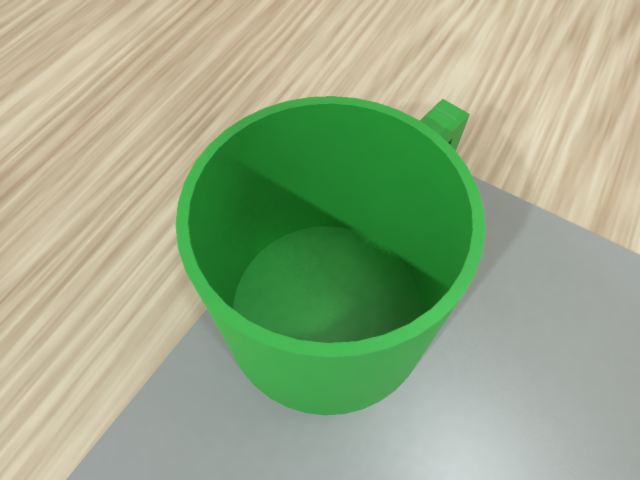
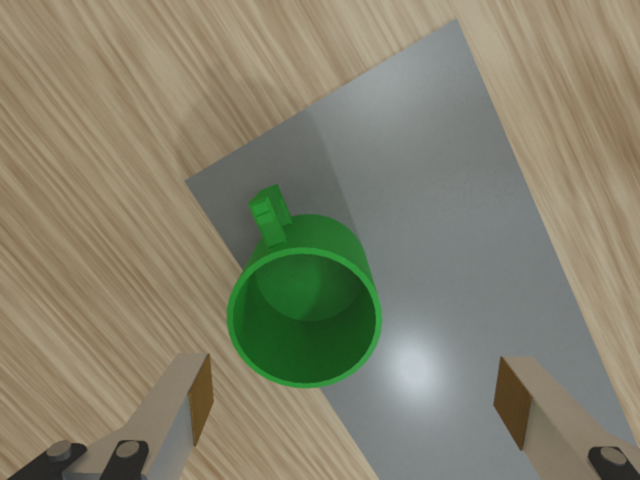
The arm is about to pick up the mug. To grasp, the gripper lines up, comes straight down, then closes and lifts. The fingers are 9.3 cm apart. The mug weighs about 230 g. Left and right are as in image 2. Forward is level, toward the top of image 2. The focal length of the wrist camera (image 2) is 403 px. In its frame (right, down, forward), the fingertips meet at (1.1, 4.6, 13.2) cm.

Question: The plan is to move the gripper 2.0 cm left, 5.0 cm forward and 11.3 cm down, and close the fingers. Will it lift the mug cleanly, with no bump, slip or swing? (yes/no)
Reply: no

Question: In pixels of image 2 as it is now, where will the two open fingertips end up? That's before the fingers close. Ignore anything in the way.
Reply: (223, 178) and (389, 179)

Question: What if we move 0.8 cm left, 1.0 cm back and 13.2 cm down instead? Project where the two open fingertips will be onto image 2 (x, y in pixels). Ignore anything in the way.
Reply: (255, 266) and (398, 268)

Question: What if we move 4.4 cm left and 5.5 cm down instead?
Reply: (150, 304) and (351, 305)

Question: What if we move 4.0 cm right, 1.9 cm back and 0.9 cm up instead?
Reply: (334, 448) and (628, 452)
